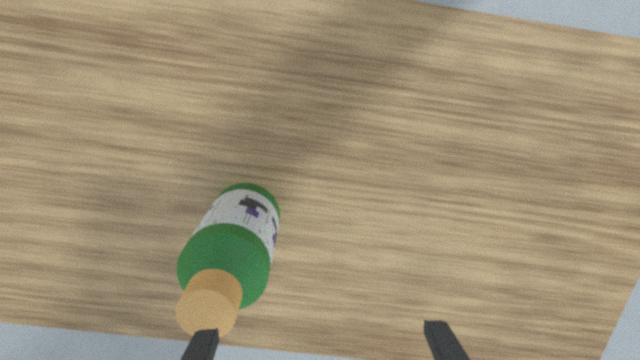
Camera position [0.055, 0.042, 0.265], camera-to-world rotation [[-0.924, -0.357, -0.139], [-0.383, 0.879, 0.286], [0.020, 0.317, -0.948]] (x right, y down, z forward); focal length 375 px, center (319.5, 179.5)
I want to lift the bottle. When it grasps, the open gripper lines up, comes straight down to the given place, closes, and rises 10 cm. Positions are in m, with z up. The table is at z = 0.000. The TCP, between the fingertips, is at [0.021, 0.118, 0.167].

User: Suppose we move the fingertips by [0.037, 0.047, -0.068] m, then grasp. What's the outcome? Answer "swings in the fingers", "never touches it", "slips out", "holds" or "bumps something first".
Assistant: holds

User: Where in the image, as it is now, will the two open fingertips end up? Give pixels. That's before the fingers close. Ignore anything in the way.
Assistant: [152, 287] and [280, 282]

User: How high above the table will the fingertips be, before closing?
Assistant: 0.099 m

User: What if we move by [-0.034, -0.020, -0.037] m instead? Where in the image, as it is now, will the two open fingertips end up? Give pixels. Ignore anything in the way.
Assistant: [334, 257] and [493, 251]

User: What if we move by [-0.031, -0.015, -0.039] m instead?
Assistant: [324, 261] and [479, 256]

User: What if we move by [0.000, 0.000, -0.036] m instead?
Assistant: [239, 270] and [398, 264]

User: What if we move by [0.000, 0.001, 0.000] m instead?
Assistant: [217, 335] and [422, 327]

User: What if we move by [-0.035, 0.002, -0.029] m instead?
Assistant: [317, 312] and [477, 306]

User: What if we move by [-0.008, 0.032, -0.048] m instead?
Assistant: [239, 319] and [378, 313]

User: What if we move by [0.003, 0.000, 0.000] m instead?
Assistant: [208, 330] and [413, 322]
